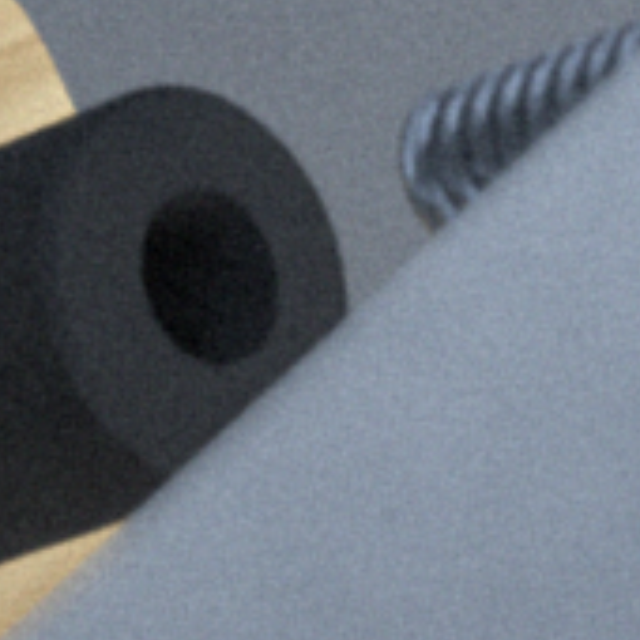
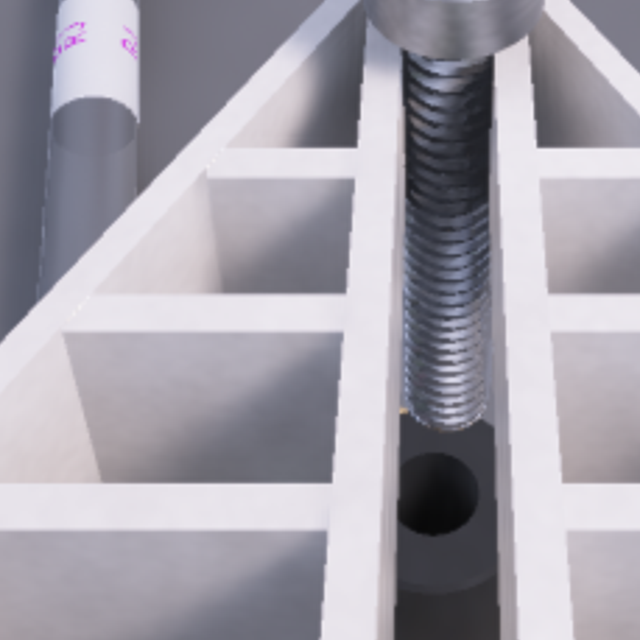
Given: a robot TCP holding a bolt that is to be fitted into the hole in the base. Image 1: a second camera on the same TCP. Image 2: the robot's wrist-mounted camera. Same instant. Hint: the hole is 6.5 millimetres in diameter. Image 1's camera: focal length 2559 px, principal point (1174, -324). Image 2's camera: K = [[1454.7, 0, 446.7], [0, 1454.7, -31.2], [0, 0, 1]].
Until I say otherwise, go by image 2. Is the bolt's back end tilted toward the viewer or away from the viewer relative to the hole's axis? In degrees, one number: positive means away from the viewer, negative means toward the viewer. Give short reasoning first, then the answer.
Tip at (446, 395)
30 mm back along its center line: (452, 98)
If it were straight, that would be at (448, 83)
The difference has a component of 15.2 px toward the viewer
At about 12.95 px/mm, that's 15.2 / 12.95 = 1.2 mm
Its back end leans asin(1.2 / 30) = 2° that way, so its tip points away from the viewer
Final answer: -2
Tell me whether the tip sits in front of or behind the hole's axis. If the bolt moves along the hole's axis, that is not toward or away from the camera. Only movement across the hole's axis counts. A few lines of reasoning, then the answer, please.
Image 2: tip at (446, 395), hole at (433, 493)
Image 1: tip at (452, 172), hole at (211, 275)
Let g be the gap along the axis, d the offset away from image 2's camera, and s the offset to the right in image 2
s ≈ 0.9 mm
In image 2 it looks 6.3 mm out along the axis: 0.5 g + 0.87 d - 0.01 s = 6.3
In image 1 it looks 8.5 mm out along the axis: 0.74 g + 0.51 d + 0.44 s = 8.5
Solving: g = 9.9 mm, d = 1.6 mm
Final answer: Behind
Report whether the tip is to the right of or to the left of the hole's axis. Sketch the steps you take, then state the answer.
Tip at (446, 395), hole at (433, 493)
Gap along the axis ≈ 9.7 mm
Pushed straight in, it lands at (446, 471)
Its miss has a component of 12.5 px to the right
Scale that way ≈ 13.82 px/mm
Offset = 12.5 / 13.82 = 0.9 mm
Final answer: Right
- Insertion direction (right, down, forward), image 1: [-0.88, 0.36, 0.32]
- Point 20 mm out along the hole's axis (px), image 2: (433, 325)
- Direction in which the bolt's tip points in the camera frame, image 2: [-0.01, 0.74, 0.68]
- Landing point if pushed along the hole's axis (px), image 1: (243, 251)
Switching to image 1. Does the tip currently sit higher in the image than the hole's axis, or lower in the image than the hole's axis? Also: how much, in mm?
Higher, 0.4 mm
